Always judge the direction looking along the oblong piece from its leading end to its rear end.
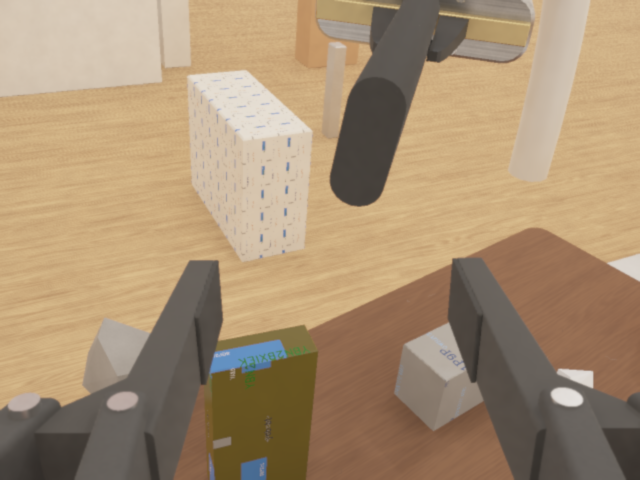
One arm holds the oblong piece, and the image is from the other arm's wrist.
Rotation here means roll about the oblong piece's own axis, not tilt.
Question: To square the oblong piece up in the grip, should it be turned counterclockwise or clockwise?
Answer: Counterclockwise
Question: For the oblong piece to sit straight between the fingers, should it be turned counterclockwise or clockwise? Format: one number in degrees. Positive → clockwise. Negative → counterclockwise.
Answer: -7
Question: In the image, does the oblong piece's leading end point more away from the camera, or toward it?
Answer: Toward
